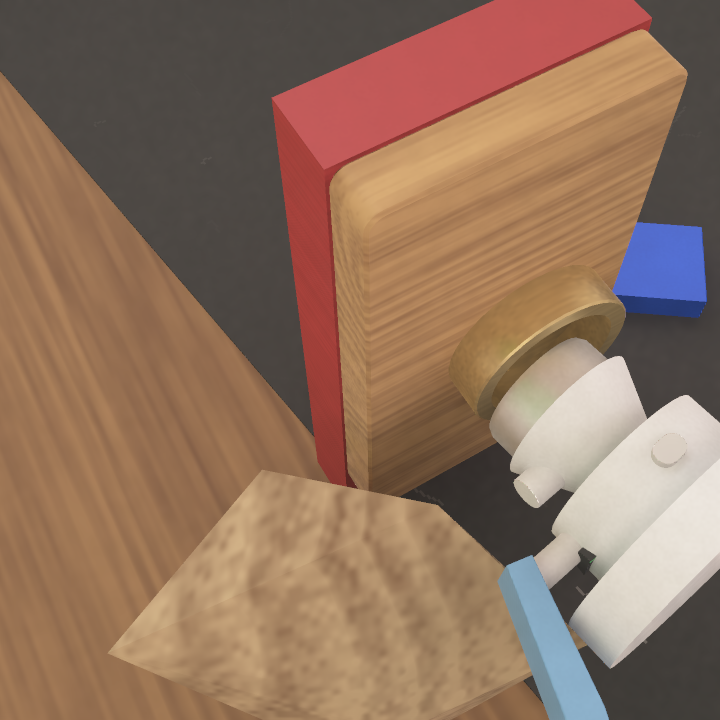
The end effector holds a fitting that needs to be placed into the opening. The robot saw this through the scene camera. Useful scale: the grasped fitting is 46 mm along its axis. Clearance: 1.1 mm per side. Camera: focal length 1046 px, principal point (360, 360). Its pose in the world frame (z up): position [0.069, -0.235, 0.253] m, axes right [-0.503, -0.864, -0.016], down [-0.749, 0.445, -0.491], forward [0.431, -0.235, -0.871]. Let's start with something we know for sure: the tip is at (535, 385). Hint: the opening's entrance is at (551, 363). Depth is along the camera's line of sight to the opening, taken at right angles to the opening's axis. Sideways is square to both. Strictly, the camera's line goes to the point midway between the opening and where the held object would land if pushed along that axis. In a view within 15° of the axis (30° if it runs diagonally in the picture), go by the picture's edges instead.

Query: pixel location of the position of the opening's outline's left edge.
(494, 406)
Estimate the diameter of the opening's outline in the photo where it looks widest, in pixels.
145 px
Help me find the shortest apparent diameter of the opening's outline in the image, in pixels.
48 px
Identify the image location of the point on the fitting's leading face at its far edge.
(545, 398)
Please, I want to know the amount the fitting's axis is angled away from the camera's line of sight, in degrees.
75°
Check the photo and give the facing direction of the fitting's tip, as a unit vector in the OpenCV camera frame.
[-0.64, -0.66, 0.39]
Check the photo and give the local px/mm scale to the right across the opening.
5.2
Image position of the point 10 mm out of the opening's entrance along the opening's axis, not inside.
(582, 403)
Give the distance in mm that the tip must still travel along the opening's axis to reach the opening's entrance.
2 mm
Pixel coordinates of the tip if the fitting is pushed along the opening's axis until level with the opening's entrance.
(529, 376)
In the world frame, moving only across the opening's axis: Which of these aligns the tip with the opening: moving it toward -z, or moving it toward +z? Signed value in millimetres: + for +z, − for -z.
0
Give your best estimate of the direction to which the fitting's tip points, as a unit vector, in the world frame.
[0.99, 0.17, 0.00]
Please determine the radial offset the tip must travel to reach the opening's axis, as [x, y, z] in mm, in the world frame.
[0.0, -5.2, 0.3]
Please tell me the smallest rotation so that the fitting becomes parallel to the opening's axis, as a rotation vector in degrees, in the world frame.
[0, 0, -10]
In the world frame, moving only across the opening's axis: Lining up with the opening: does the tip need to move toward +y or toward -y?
-y
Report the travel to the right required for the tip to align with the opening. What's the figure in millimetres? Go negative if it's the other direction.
5
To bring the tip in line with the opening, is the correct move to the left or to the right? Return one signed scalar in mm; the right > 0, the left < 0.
5
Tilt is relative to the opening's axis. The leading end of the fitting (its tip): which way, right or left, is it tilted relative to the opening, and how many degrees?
Left, 9°
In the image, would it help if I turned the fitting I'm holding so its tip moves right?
Yes
